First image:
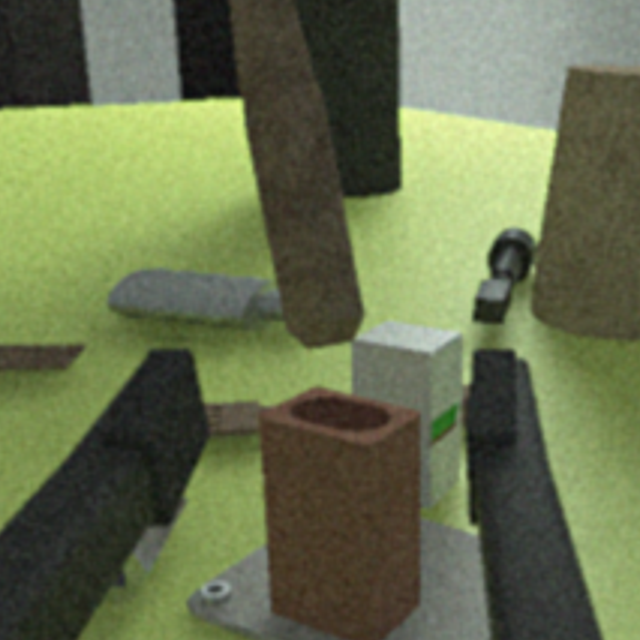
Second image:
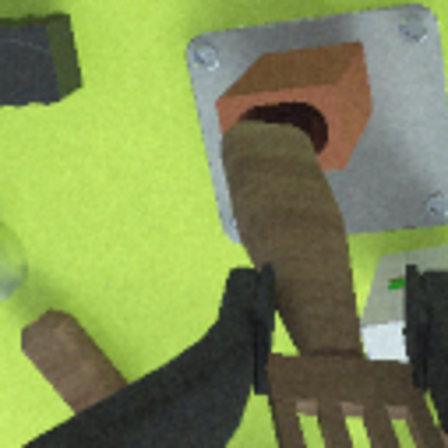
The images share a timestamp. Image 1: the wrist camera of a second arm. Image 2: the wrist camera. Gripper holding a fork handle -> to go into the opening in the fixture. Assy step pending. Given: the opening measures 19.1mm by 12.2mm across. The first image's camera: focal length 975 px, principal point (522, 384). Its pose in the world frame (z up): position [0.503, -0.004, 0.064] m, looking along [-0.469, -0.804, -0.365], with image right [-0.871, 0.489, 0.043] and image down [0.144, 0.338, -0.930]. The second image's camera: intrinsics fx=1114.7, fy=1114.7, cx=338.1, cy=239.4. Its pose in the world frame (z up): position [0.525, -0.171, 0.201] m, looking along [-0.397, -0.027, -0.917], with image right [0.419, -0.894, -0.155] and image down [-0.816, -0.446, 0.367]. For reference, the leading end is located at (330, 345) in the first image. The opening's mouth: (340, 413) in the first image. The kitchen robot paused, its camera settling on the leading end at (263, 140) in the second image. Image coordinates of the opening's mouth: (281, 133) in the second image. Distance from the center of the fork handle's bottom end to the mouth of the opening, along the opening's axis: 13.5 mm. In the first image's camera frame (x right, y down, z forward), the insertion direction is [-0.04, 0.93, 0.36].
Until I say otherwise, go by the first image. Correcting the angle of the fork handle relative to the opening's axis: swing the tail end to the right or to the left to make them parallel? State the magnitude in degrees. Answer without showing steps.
right, 10 degrees

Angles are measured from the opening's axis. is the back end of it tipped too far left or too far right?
left

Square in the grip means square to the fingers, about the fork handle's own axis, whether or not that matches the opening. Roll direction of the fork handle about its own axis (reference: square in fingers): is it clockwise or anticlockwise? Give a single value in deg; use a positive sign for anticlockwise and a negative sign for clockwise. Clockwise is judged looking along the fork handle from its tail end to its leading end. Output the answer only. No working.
-9

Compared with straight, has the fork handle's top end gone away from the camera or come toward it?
Away

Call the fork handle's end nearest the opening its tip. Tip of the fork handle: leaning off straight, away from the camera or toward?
Toward

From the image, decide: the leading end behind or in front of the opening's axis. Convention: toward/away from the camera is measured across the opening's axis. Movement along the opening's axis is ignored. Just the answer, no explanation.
in front

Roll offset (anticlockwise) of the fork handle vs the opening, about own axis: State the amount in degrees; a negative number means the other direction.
-20
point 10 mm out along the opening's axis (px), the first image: (339, 360)
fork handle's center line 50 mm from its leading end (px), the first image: (269, 47)
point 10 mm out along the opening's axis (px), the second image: (270, 148)
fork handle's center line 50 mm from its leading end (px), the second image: (303, 265)
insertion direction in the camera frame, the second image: [0.16, -0.37, 0.92]
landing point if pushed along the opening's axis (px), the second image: (278, 121)
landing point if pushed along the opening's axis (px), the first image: (332, 418)
